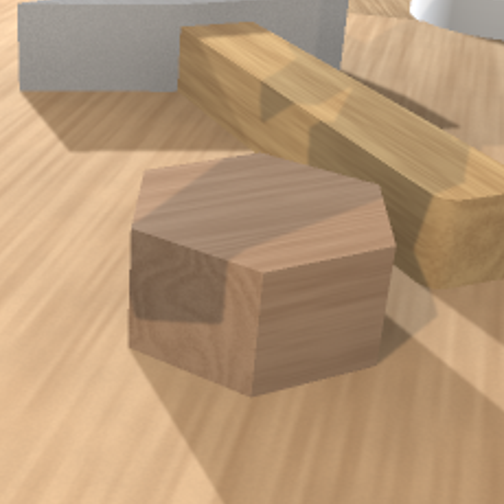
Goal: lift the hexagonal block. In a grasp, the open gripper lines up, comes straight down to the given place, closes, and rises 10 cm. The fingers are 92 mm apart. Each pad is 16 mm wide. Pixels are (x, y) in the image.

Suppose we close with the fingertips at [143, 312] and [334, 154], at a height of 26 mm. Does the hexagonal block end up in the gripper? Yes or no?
Yes
